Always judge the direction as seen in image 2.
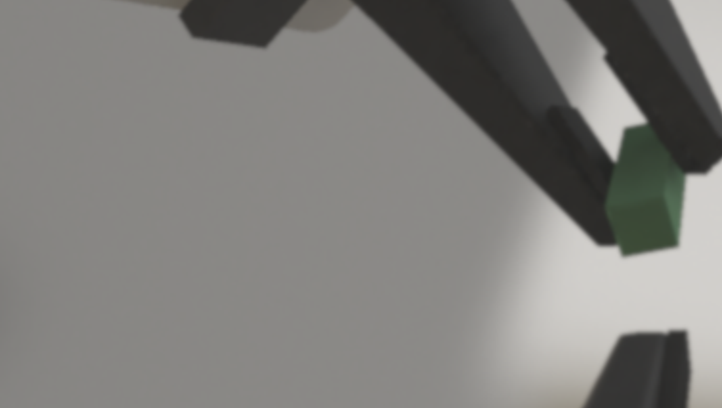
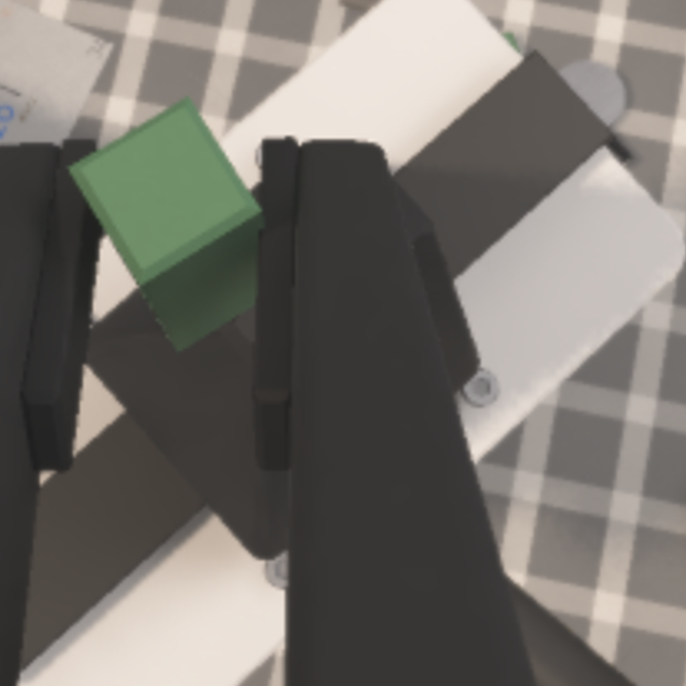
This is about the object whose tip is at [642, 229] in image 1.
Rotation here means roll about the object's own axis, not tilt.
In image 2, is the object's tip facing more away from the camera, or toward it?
away
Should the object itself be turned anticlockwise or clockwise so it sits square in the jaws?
clockwise
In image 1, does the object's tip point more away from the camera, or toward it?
toward
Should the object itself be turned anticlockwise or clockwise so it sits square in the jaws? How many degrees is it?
clockwise, 32°
